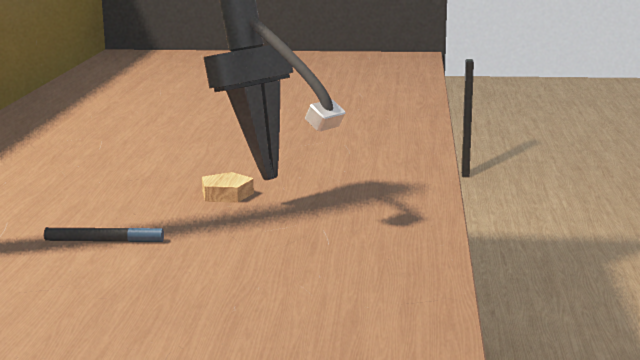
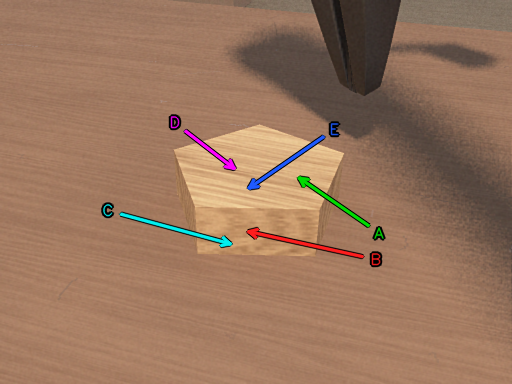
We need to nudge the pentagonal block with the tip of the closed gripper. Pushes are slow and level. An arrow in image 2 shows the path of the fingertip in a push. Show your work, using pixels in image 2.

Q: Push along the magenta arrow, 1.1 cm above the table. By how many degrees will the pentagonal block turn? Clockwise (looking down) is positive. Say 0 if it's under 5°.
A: Center of mass: [258, 187]
Path: [185, 131] to [234, 168]
The line of the push goes through the center of mass.
That leaves almost no lever to turn it.
Answer: 0
